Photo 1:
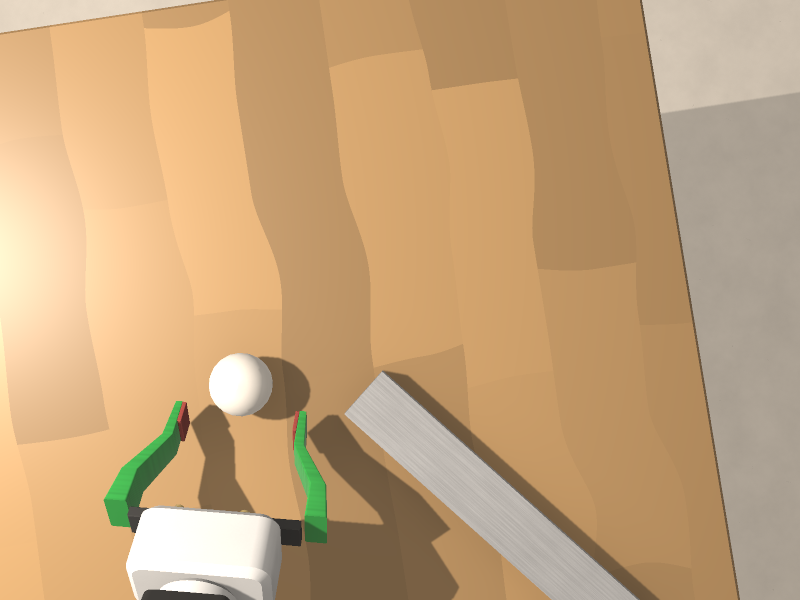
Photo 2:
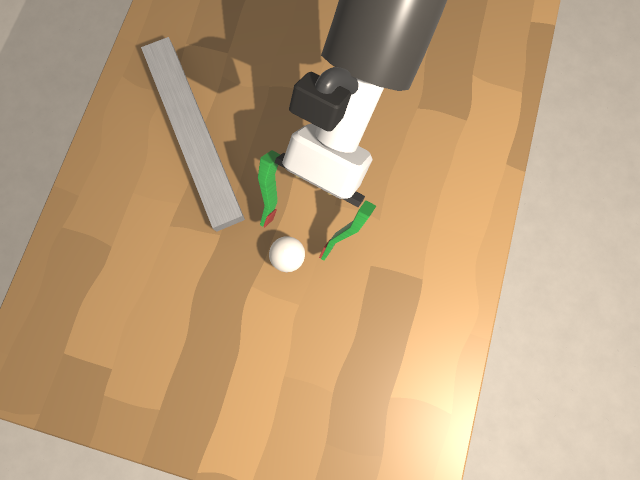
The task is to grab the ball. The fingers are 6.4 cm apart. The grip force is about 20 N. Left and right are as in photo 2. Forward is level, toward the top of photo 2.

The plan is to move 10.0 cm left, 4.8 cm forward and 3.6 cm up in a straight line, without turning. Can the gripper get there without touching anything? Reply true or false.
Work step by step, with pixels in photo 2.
Path of the gripper's tip: (295, 238) to (193, 183)
Height above the table: 1.4 cm to 4.9 cm
After 2.1 cm, a finger hits the ball at (301, 248).
Answer: false
